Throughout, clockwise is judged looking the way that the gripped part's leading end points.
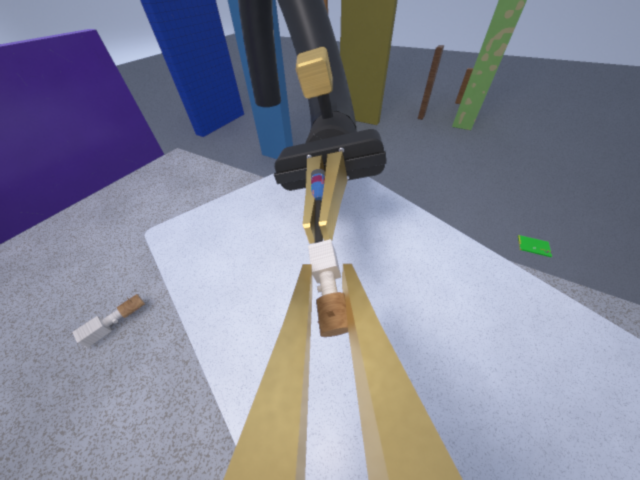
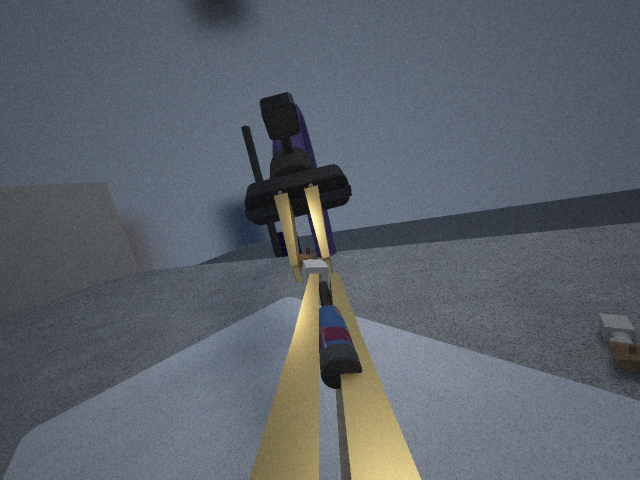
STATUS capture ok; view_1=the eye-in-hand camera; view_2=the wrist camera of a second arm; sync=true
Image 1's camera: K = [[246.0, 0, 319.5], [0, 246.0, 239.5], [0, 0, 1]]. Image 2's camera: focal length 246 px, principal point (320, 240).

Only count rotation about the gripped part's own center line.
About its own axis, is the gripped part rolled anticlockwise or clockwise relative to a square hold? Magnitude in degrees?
anticlockwise, 15 deg

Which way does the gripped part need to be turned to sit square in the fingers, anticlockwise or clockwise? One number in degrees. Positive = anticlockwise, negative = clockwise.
-15
